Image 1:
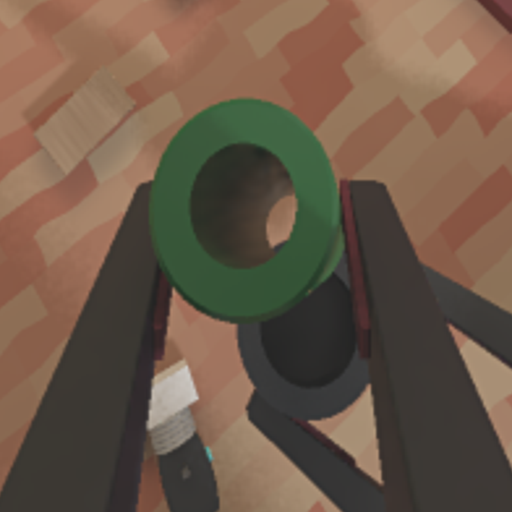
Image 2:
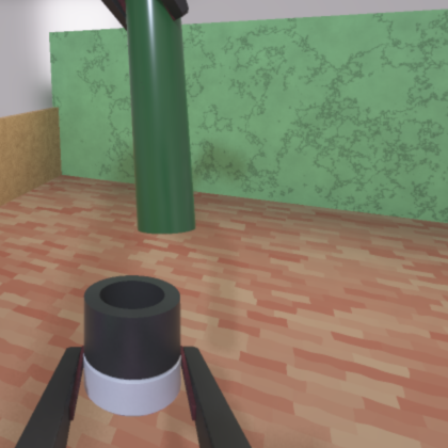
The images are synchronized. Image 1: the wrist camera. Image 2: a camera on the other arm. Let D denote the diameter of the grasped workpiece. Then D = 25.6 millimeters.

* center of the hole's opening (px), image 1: (309, 323)
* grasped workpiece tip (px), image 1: (294, 228)
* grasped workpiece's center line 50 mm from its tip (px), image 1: (281, 222)
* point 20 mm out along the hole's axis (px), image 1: (312, 328)
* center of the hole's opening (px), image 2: (132, 293)
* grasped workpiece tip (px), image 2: (166, 228)
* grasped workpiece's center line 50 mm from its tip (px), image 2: (159, 115)
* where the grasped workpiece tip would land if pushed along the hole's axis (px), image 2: (166, 279)
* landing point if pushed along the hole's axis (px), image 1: (292, 230)
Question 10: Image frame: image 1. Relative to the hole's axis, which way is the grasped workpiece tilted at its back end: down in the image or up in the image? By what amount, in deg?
0°
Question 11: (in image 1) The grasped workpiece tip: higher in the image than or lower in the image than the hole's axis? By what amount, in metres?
higher, 0.0202 m
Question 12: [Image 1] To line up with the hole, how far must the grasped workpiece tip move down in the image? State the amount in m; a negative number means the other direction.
0.0202
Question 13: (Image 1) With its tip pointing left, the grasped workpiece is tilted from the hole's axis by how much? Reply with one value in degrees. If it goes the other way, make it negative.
-5
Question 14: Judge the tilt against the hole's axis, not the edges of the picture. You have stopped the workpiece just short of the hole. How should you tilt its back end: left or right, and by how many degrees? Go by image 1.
Right, 5°
